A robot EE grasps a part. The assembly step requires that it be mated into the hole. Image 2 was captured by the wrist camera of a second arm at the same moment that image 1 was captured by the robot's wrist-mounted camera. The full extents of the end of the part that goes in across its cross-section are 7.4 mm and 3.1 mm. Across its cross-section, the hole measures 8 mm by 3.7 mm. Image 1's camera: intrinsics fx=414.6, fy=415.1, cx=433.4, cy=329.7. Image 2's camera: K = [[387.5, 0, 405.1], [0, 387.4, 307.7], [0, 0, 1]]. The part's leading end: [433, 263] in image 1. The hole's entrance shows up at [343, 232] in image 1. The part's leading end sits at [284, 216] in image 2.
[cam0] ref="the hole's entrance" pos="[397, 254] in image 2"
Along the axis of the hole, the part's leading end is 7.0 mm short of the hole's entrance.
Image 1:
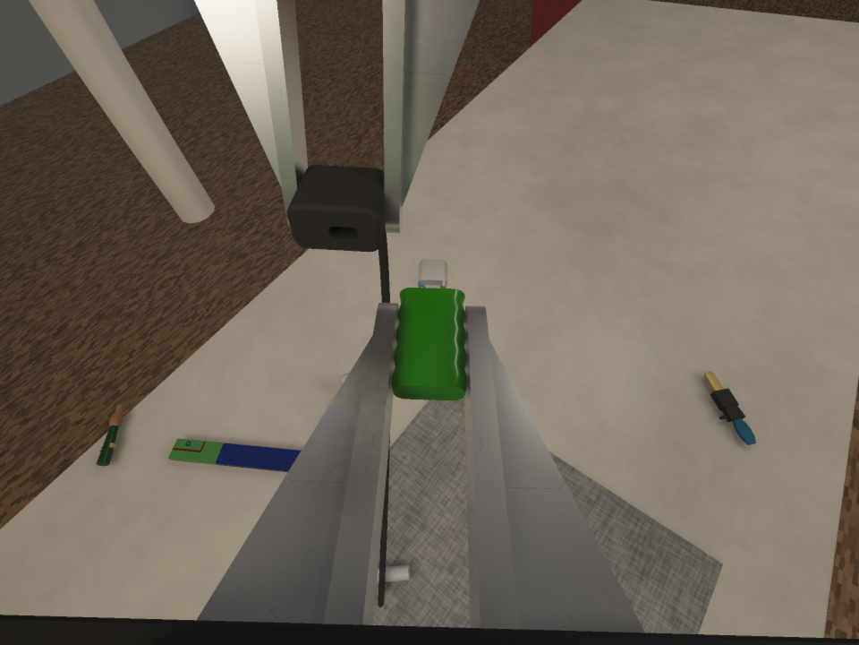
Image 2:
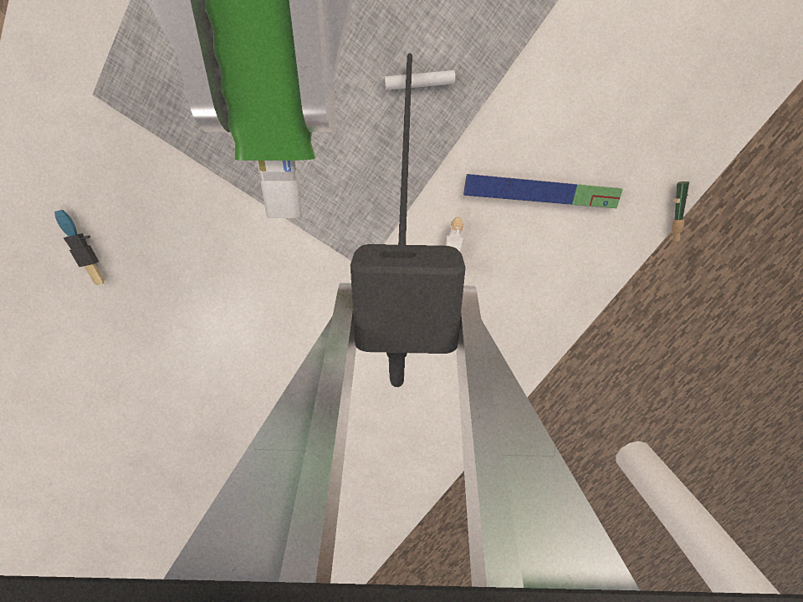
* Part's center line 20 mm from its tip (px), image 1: [431, 322]
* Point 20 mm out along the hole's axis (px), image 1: [328, 283]
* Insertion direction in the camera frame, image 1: [0.04, -0.76, 0.65]
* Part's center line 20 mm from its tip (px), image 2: [269, 113]
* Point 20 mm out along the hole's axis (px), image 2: [398, 157]
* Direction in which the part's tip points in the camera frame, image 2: [0.00, 0.88, 0.47]
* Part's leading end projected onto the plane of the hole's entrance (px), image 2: [288, 246]
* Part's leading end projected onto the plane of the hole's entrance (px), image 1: [434, 246]
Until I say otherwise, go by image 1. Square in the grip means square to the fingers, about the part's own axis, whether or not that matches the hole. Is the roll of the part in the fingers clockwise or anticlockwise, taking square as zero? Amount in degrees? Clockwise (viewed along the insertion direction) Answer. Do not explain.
0°
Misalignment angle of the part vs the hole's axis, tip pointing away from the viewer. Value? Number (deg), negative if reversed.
-2
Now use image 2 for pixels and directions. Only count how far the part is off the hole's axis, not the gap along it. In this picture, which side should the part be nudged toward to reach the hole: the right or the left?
It should be nudged toward the right.
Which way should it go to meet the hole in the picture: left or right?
Right
